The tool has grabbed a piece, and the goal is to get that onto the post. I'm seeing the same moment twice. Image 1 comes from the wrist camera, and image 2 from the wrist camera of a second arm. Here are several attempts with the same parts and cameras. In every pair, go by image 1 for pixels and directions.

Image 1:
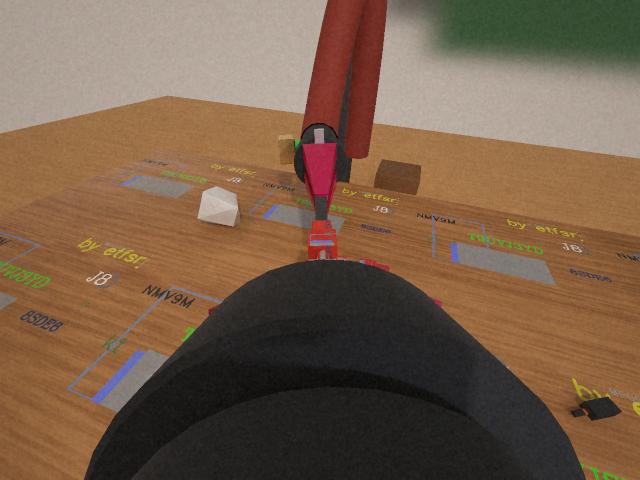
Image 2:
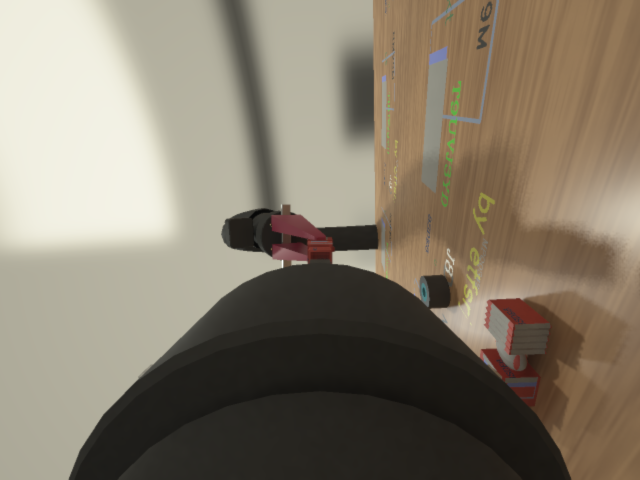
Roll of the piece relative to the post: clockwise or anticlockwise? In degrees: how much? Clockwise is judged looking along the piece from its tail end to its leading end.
0°
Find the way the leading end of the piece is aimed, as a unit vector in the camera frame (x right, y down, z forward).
[-0.01, -0.55, 0.83]

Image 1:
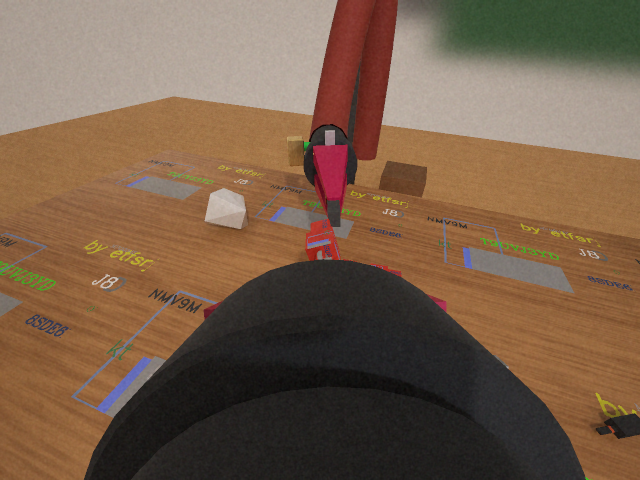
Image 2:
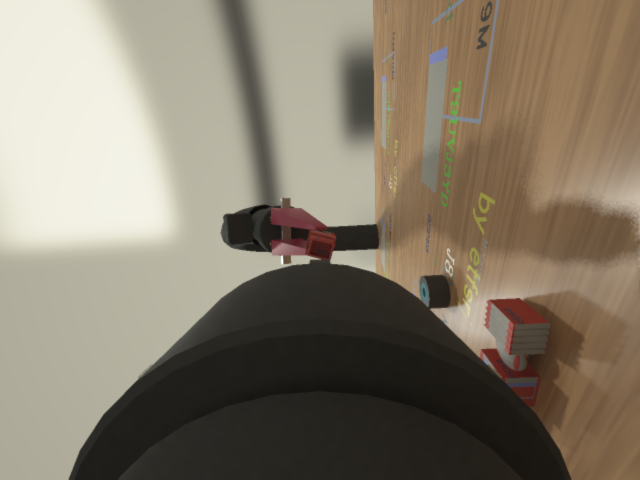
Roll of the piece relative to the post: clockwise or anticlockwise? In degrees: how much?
14° anticlockwise
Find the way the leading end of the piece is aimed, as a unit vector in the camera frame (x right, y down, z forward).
[-0.01, -0.55, 0.83]
